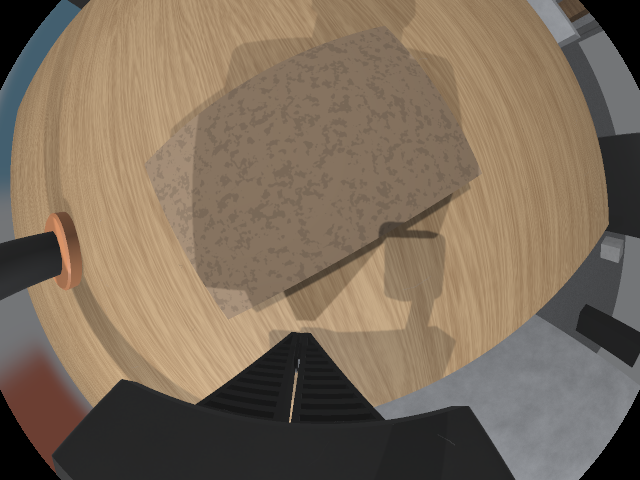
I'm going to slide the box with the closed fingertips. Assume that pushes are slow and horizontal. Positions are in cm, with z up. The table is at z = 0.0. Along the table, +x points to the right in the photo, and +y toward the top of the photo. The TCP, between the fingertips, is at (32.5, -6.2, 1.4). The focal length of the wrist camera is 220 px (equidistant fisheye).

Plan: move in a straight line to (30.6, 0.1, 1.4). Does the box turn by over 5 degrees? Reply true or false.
true

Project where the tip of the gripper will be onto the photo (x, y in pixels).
(262, 240)

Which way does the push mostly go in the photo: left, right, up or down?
up

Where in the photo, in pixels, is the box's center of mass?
(307, 157)

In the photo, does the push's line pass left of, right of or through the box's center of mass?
Left of it
